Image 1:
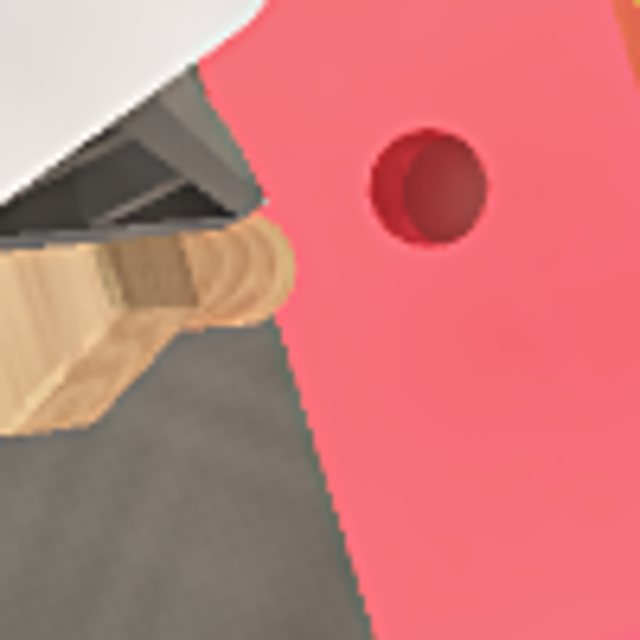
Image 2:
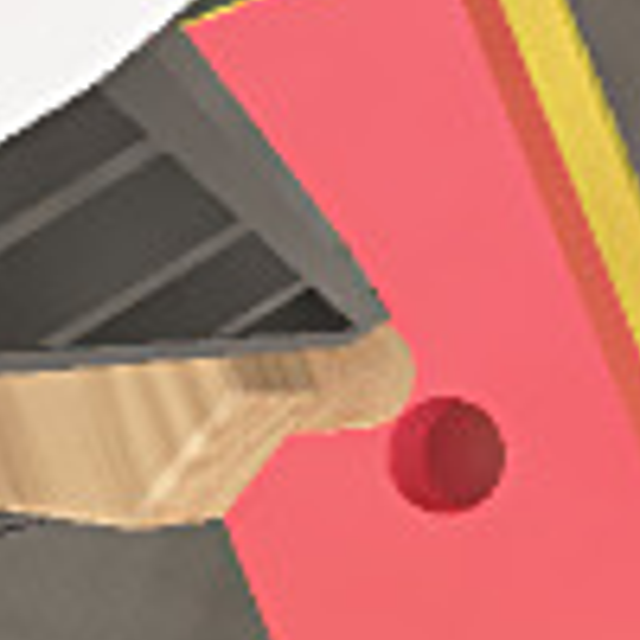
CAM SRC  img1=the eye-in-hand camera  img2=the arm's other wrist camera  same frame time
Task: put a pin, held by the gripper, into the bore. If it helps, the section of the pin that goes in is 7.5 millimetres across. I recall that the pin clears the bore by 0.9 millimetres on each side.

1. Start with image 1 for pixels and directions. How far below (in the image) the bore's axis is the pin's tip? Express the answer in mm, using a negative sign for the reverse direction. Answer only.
6.3

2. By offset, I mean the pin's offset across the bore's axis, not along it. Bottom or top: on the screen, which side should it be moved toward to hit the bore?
top

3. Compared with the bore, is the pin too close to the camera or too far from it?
Too far

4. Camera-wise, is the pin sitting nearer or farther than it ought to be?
farther
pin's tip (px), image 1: [239, 268]
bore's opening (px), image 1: [428, 188]
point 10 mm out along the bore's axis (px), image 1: [386, 184]
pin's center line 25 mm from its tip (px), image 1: [54, 270]
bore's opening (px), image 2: [445, 455]
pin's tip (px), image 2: [357, 372]
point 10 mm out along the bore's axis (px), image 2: [396, 460]
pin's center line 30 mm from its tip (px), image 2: [123, 369]
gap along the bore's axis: 26.4 mm
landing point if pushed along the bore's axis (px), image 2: [494, 374]
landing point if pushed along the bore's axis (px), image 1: [374, 266]
